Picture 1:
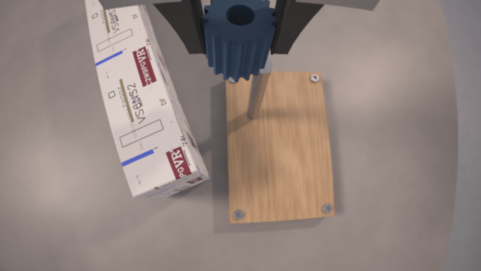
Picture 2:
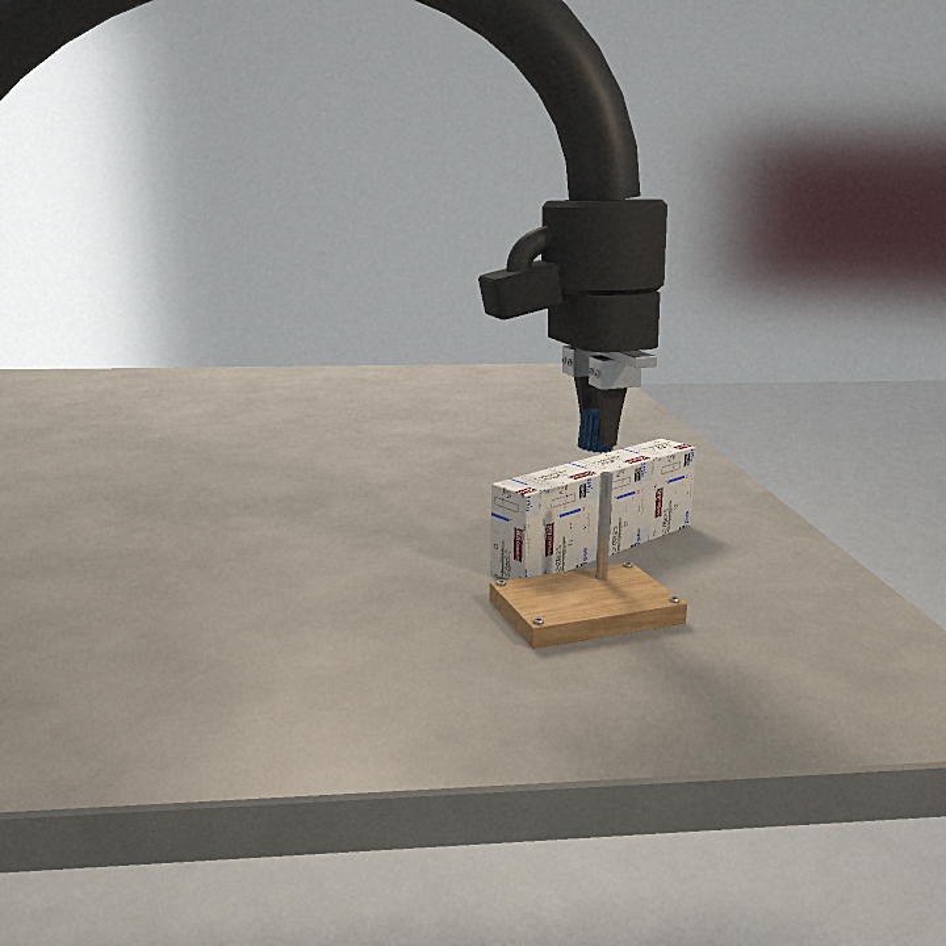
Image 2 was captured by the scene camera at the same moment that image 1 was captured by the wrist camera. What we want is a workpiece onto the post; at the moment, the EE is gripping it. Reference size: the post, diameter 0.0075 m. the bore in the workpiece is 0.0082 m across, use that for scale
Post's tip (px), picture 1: (263, 65)
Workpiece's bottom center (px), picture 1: (236, 55)
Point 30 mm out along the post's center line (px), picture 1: (272, 21)
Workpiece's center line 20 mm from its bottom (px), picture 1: (239, 18)
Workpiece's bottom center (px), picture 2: (595, 447)
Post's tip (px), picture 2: (606, 473)
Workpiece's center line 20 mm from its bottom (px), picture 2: (598, 416)
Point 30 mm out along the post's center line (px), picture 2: (609, 425)
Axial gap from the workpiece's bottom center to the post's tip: 14 mm
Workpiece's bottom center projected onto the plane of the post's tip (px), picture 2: (594, 468)
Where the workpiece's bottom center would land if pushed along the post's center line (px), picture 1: (236, 71)
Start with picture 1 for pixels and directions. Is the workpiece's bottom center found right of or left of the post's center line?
Left
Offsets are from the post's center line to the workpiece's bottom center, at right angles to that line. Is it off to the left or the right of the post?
left
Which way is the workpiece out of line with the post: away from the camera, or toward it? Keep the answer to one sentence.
It is out of line toward the camera.
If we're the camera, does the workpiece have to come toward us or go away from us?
away from us
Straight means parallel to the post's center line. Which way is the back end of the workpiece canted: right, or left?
It's canted right.
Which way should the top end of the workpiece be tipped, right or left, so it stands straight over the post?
It should be tipped left.
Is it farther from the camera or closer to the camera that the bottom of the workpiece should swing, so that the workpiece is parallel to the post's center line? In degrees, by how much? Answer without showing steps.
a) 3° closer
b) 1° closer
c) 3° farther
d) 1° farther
c
